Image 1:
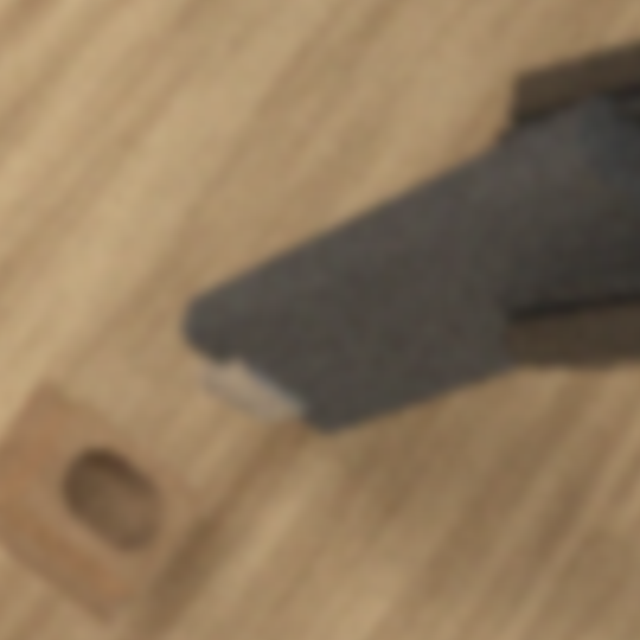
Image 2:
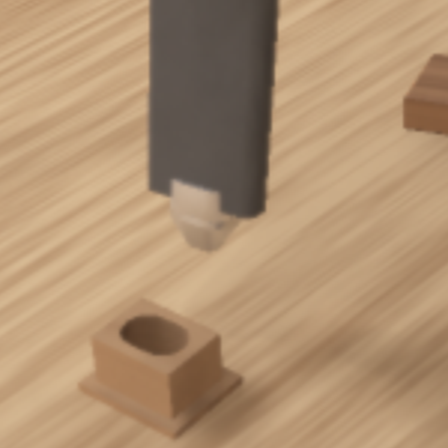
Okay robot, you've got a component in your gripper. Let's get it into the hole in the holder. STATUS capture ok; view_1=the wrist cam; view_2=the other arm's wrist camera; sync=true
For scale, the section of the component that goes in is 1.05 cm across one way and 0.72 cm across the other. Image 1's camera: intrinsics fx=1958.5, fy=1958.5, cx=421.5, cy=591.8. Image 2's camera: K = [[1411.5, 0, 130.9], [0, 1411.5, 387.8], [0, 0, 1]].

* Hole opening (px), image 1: (114, 499)
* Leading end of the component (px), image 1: (222, 384)
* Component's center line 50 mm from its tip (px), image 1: (600, 226)
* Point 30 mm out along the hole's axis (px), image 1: (269, 481)
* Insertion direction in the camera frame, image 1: [-0.54, 0.01, 0.84]
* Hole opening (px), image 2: (154, 334)
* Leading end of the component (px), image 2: (203, 244)
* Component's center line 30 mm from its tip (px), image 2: (212, 41)
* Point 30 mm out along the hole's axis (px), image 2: (134, 152)
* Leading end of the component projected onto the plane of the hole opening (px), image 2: (207, 292)
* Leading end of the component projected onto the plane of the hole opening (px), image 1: (181, 393)
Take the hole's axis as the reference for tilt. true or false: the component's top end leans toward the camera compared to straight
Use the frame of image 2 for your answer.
false
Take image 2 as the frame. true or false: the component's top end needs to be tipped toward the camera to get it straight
true
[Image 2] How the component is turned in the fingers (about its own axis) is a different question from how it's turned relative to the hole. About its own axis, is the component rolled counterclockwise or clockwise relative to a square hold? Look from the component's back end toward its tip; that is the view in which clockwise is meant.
Clockwise
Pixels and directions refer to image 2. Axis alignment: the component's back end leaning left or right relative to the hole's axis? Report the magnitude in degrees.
Right, 6°
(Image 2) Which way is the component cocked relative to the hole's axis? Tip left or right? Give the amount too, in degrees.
Left, 6°
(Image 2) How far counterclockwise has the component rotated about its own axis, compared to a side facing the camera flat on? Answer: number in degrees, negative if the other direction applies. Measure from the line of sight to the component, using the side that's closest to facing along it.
-31
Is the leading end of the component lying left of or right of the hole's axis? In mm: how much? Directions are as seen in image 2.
Right, 8 mm
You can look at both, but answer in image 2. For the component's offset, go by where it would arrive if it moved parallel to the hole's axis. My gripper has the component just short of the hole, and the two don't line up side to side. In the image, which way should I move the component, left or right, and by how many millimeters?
Left, 8 mm
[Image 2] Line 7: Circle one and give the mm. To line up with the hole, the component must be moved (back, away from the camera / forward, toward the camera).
Forward, toward the camera, 9 mm
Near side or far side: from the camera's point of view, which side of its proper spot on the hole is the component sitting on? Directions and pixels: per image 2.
Far side
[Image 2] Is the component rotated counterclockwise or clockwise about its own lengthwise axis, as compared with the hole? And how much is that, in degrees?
Counterclockwise, 8°
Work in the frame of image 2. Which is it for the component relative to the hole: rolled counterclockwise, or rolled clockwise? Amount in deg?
Counterclockwise, 8°
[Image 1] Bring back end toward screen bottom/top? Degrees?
Toward screen bottom, 6°
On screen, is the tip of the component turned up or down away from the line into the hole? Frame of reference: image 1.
down
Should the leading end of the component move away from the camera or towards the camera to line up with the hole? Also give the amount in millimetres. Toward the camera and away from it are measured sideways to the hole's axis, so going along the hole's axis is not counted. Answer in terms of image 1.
Towards, 9 mm
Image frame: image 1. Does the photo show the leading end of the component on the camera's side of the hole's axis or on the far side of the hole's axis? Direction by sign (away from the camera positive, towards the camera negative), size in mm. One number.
+9
